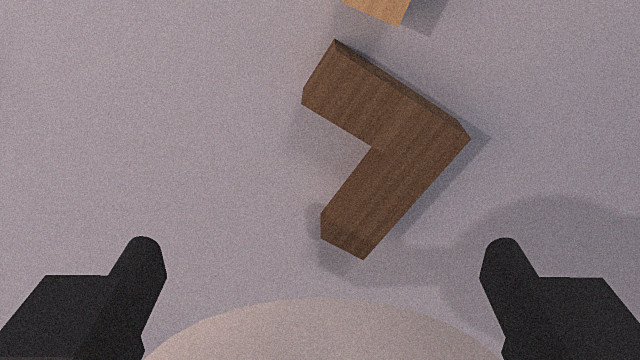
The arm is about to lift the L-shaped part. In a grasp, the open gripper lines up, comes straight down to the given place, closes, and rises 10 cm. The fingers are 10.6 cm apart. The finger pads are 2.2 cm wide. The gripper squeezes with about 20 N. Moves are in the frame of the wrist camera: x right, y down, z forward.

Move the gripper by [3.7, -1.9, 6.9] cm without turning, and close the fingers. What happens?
It's held firmly, and lifts cleanly.

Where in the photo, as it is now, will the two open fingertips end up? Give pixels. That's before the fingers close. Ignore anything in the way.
[290, 196] and [504, 197]

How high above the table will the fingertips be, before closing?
0.6 cm

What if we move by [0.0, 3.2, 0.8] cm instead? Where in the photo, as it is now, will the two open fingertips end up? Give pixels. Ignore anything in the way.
[173, 345] and [472, 347]

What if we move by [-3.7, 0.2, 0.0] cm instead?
[55, 265] and [371, 267]
